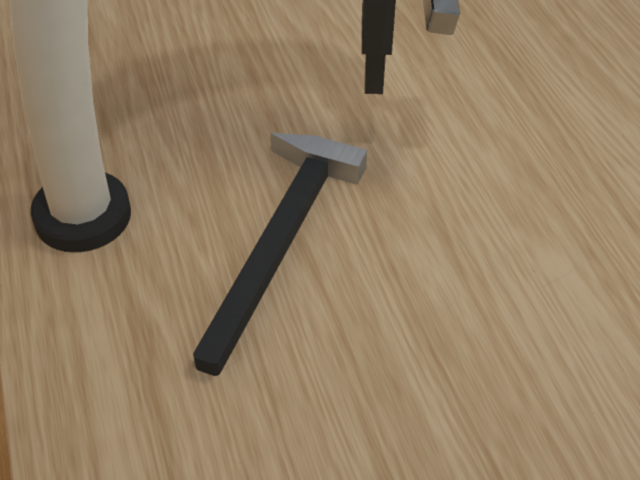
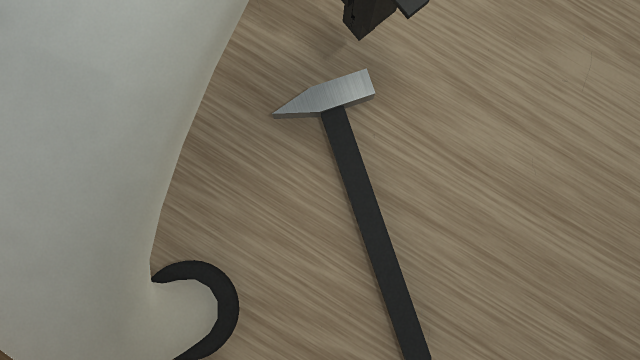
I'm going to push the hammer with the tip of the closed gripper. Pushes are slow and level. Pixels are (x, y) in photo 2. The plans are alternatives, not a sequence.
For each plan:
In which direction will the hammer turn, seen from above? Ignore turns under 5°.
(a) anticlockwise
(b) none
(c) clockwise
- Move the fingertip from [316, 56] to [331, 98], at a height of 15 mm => b
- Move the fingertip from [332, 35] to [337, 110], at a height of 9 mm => b
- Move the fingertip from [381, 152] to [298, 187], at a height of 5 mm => c
